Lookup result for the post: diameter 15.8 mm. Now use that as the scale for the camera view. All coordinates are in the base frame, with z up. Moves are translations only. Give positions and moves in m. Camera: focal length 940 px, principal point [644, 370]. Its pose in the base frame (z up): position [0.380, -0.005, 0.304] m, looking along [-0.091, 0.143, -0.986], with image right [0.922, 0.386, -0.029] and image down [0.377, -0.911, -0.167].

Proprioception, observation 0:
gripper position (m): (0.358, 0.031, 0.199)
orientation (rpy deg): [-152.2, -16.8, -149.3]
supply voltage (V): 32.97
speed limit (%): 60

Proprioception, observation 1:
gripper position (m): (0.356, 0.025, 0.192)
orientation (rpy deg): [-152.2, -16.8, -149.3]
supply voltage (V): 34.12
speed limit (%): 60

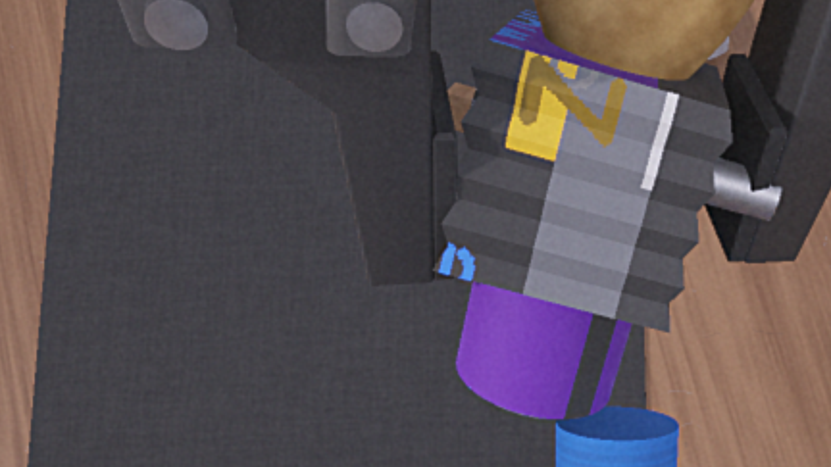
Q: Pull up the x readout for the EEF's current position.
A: 0.356 m
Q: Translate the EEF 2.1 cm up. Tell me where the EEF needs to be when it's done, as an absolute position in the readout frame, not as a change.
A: (0.356, 0.025, 0.213)
